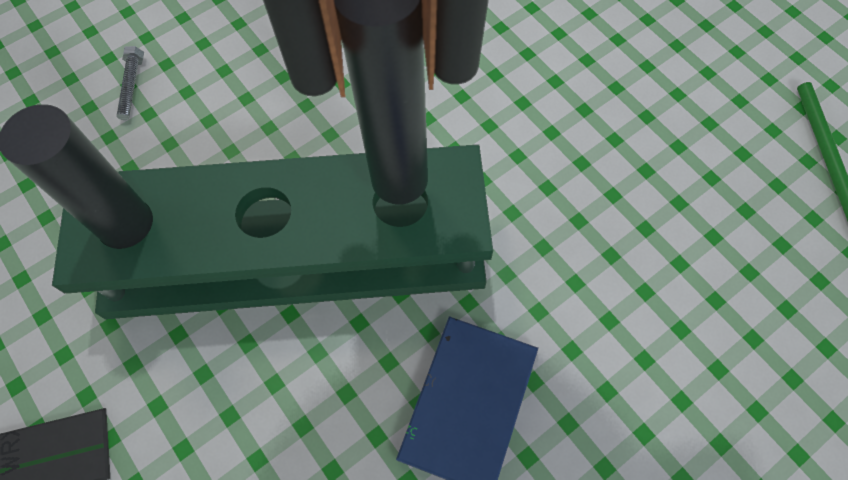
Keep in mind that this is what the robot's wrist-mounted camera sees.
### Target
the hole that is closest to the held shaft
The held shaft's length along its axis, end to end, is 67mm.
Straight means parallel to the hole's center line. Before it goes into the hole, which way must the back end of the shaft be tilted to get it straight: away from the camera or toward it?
The back end must be tilted 2° away from the camera.
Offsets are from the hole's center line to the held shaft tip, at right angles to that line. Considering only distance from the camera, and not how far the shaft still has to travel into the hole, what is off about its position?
It is too far from the camera
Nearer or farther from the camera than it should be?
farther
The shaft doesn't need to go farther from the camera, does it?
No, it doesn't.
